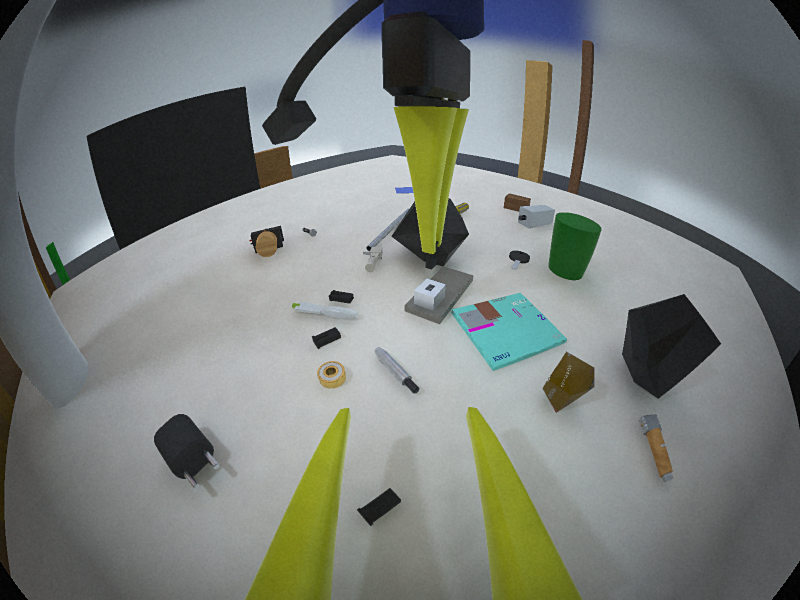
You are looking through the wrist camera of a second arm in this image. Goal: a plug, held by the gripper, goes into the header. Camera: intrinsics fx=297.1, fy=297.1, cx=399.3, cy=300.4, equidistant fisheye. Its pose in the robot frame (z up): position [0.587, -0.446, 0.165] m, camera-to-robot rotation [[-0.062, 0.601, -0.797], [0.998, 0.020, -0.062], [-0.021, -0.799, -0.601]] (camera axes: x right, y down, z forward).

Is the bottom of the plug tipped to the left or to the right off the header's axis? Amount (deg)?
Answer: 0°

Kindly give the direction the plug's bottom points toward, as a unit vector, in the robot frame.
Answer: [0.00, 0.00, -1.00]

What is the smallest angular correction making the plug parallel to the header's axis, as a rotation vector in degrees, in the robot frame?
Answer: [0, 0, 0]

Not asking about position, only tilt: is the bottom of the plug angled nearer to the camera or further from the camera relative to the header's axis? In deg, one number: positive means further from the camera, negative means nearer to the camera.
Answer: 0

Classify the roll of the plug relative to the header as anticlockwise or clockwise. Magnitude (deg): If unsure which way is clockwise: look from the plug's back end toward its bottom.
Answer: Hard to tell from this view: probably between 15° clockwise and 25° anticlockwise. A closer look or another angle would help.

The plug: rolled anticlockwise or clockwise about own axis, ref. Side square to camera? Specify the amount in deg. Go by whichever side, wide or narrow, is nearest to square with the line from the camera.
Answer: Unclear from this view: probably between 57° clockwise and 18° clockwise. A closer look or another angle would help.

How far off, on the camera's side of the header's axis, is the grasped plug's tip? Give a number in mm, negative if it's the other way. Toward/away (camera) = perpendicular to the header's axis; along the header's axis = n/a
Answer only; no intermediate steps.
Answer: 0

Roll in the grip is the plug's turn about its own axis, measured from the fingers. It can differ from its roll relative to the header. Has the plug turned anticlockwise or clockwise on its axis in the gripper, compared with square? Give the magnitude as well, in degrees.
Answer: Can't tell exactly from this view: somewhere between 19° clockwise and 21° anticlockwise. I'd look again from closer, or from another side.

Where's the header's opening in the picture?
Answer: (430, 287)

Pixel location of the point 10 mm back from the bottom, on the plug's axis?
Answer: (431, 255)

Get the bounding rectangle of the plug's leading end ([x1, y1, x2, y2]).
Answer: [425, 263, 436, 269]

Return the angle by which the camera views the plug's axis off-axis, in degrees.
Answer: 60°

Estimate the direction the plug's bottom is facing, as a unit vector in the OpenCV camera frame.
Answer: [0.02, 0.80, 0.60]

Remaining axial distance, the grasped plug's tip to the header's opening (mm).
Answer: 21 mm

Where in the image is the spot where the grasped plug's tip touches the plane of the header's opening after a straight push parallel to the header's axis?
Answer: (430, 287)

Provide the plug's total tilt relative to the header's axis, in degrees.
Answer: 0°
